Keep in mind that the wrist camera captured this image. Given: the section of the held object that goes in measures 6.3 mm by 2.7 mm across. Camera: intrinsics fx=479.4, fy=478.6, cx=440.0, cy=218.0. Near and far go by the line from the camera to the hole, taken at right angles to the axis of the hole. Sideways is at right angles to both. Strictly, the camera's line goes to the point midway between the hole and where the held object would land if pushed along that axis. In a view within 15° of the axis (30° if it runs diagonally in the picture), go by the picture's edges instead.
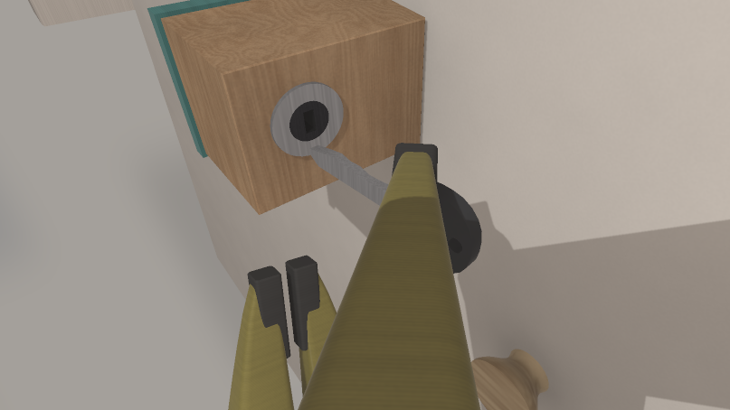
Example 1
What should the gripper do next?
Tilt the held object's back end 8° down in the image and 5° towards the camera, pivoting on its tip. Twist it 3° counterclockwise, as seen from its back end. Move the held object 5 mm up in the image and 1 mm away from the camera. Then guide it straight in.
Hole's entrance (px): [309, 121]
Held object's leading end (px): [314, 149]
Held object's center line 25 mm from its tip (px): [381, 191]
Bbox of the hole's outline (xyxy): [303, 109, 316, 133]
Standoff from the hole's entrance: 10 mm
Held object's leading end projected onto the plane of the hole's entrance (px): [296, 133]
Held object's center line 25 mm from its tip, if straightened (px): [368, 198]
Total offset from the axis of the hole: 5 mm
